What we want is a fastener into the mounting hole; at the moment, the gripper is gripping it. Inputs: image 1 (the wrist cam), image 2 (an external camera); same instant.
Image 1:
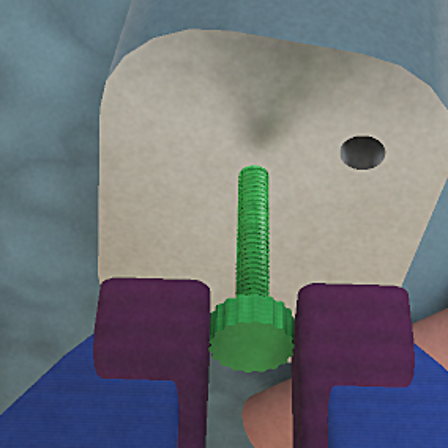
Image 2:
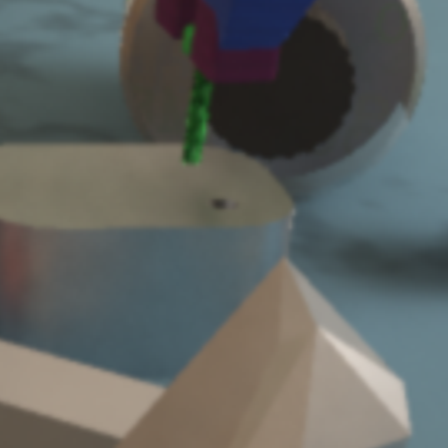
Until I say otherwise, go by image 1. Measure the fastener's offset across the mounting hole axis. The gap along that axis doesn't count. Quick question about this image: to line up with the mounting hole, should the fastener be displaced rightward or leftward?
It should be displaced rightward.

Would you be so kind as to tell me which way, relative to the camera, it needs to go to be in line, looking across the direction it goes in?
Toward the camera

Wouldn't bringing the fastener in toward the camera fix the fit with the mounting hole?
Yes

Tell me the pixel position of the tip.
(253, 175)

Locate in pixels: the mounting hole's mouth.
(362, 153)

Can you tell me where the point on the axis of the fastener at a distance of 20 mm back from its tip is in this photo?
(251, 342)

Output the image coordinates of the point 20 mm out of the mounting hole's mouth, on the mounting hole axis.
(353, 315)

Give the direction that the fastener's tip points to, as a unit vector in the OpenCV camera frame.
[0.03, -0.79, 0.61]

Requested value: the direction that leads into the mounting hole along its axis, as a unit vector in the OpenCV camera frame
[0.13, -0.79, 0.60]

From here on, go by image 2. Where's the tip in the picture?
(190, 161)

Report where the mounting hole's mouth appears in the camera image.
(222, 204)

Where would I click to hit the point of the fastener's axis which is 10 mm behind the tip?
(199, 100)

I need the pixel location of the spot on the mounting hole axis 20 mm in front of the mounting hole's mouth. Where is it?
(236, 72)

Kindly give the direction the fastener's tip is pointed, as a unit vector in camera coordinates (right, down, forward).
[-0.09, 0.90, 0.43]

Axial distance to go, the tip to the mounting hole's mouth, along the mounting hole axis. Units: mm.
3.0 mm

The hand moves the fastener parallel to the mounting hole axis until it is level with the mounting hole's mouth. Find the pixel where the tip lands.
(188, 179)

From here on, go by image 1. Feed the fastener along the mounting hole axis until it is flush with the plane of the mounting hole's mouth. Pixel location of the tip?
(257, 154)

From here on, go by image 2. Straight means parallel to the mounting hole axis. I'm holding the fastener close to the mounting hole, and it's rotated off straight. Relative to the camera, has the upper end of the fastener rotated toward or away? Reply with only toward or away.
toward

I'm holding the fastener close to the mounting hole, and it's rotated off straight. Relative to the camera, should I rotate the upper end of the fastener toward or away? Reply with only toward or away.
away

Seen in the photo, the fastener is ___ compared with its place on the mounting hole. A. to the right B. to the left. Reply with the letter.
B

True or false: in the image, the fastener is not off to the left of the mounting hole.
False

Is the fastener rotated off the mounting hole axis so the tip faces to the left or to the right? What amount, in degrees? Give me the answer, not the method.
left, 2°

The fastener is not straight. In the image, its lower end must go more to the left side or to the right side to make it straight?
right
